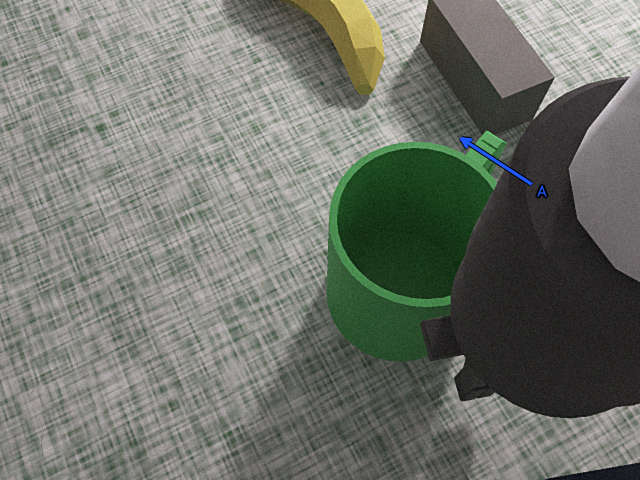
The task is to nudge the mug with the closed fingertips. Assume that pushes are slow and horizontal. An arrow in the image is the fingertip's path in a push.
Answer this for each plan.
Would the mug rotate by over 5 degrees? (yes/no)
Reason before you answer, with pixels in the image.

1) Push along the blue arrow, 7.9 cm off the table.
Center of mass: (412, 257)
Path: (530, 183) to (461, 138)
Looking along the push, its line passes 5.2 cm right of the center of mass.
Pushing on the right turns it counterclockwise.
Answer: yes
